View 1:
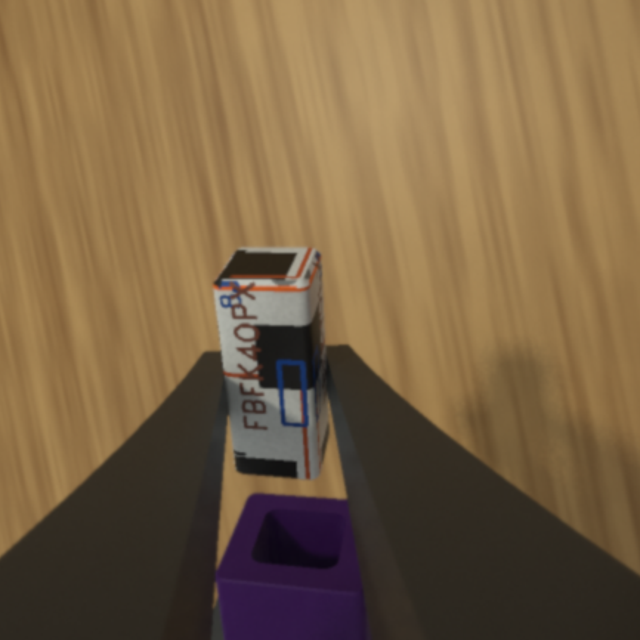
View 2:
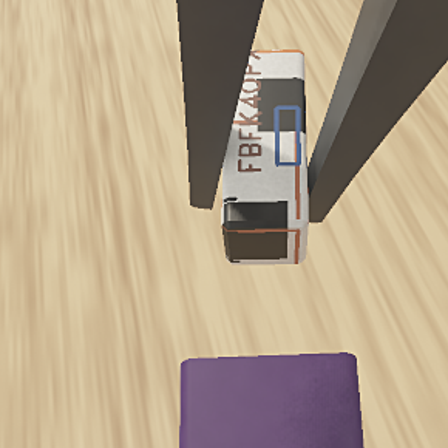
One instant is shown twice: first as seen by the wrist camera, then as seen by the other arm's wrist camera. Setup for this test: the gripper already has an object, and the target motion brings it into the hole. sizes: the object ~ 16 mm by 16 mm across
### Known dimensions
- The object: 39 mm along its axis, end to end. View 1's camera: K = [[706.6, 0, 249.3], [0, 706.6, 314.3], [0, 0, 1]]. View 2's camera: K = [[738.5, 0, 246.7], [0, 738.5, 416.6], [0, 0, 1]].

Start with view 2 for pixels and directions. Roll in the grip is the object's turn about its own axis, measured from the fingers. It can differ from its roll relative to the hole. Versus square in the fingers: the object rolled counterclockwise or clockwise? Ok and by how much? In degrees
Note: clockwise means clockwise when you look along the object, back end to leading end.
13° clockwise

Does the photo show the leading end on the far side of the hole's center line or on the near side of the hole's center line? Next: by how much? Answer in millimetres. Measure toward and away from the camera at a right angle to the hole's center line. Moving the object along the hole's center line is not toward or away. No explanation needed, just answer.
8.6 mm to the near side

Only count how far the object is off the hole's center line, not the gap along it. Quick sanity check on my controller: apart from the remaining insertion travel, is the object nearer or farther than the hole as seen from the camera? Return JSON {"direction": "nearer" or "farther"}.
{"direction": "nearer"}

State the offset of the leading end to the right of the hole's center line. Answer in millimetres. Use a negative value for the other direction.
0.3

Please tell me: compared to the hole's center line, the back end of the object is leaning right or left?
right

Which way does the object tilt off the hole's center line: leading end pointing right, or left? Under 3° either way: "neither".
neither

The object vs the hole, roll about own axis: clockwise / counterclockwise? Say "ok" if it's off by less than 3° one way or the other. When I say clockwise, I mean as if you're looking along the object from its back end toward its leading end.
ok

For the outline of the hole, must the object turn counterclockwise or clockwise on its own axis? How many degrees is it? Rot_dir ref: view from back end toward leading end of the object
0°

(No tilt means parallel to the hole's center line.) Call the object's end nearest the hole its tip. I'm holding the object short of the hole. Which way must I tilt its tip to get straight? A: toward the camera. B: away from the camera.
A

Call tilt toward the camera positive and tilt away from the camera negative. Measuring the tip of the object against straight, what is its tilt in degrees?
-5°
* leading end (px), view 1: (284, 453)
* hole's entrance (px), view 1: (299, 537)
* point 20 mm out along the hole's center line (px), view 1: (293, 457)
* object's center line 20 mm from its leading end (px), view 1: (276, 363)
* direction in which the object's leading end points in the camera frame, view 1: [0.09, 0.90, 0.43]
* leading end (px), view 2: (265, 247)
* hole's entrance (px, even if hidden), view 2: (269, 390)
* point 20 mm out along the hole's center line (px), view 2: (265, 298)
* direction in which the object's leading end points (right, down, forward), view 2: [0.00, 0.96, -0.28]
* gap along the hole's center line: 26.1 mm
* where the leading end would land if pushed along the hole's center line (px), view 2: (270, 370)
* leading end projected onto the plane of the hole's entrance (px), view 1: (293, 564)

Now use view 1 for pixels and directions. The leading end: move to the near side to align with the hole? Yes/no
no

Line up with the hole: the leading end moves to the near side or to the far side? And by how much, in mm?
8.4 mm to the far side

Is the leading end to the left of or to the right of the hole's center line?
left

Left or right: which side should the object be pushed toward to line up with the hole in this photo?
right
